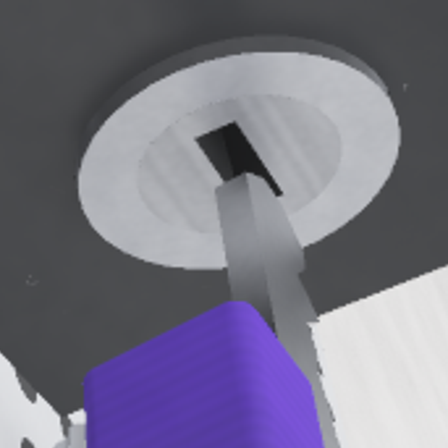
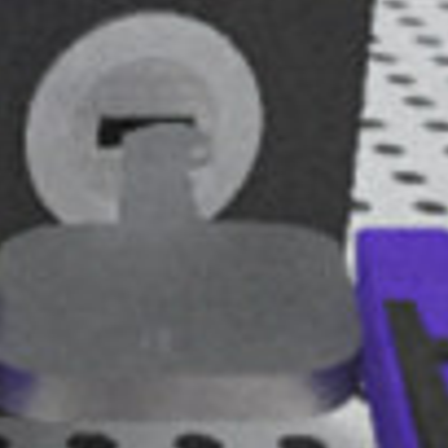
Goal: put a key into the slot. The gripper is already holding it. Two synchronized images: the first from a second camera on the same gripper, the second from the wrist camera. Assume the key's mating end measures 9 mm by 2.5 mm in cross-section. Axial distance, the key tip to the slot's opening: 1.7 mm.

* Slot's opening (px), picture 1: (239, 166)
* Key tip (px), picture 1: (257, 199)
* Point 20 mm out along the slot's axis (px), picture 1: (305, 401)
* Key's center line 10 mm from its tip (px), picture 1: (274, 286)
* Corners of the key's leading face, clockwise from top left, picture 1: (232, 194), (263, 178), (281, 204), (251, 220)
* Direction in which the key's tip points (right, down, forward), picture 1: [0.00, -0.48, 0.88]
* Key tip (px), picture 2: (171, 136)
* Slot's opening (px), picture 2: (145, 131)
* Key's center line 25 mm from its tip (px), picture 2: (171, 238)
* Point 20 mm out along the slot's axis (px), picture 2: (207, 213)
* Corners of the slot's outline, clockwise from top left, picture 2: (98, 116), (195, 115), (192, 147), (95, 148)
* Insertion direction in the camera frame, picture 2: [-0.28, -0.21, 0.94]
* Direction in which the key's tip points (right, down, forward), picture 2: [0.00, -0.19, 0.98]
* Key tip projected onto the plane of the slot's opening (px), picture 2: (166, 130)
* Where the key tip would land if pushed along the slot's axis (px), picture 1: (251, 181)
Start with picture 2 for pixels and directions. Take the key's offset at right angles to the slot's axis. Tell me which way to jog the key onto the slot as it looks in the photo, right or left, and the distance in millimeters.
Left, 2.0 millimeters
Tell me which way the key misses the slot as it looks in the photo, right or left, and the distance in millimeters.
Right, 2.0 millimeters
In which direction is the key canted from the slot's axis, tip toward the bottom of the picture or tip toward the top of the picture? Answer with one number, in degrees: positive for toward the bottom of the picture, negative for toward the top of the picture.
2
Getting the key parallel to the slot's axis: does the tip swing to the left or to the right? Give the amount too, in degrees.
16° left
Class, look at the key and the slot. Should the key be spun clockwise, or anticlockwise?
clockwise
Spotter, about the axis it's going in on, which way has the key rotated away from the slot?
Counterclockwise
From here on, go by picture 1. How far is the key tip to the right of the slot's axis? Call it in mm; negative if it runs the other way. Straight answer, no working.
0.6
